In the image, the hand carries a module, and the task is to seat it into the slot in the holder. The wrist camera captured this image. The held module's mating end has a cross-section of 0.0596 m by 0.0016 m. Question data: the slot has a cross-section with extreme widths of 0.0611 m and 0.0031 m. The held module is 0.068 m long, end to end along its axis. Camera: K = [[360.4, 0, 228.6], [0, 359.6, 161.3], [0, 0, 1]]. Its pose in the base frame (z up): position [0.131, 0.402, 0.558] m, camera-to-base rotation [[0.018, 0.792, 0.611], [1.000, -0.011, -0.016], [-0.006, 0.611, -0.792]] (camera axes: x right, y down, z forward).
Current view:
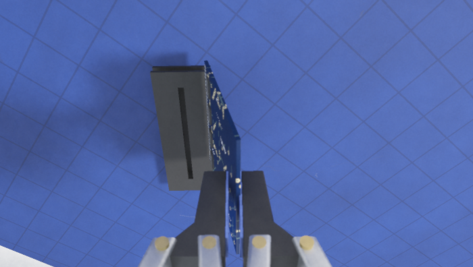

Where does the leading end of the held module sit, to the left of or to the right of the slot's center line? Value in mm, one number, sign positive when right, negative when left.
10.3
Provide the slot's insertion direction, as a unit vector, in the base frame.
[0.00, 0.00, -1.00]
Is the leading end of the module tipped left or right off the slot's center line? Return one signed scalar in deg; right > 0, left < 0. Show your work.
Leading end at (208, 114)
50 mm back along its center line: (228, 174)
If it were straight, that would be at (202, 175)
The difference has a component of 25.3 px right
At about 2.4 px/mm, that's 25.3 / 2.4 = 10.5 mm
Its back end leans asin(10.5 / 50) = 12° that way, so its leading end points left
Answer: -12
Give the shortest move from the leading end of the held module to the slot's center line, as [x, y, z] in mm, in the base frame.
[16.5, -13.7, 0.0]
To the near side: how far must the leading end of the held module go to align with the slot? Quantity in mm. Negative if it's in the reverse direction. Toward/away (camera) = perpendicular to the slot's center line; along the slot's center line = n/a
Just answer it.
-18.8
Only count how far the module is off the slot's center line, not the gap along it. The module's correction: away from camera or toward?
Away from the camera.
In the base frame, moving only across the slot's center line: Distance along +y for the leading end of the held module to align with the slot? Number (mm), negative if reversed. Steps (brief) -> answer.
Move right ≈ -10.3 mm, along [0.19, 0.98, 0.00]
Move to the far side ≈ 18.8 mm, along [0.98, -0.19, 0.00]
y: -10.3 × 0.98 + 18.8 × -0.19 = -13.7 mm
Answer: -13.7
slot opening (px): (186, 137)
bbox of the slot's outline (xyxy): [177, 87, 193, 178]
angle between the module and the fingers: 13°
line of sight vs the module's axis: 31°
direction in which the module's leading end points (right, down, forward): [-0.21, -0.60, 0.77]
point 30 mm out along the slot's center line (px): (180, 171)
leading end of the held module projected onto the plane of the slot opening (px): (209, 111)
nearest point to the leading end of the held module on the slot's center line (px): (185, 141)
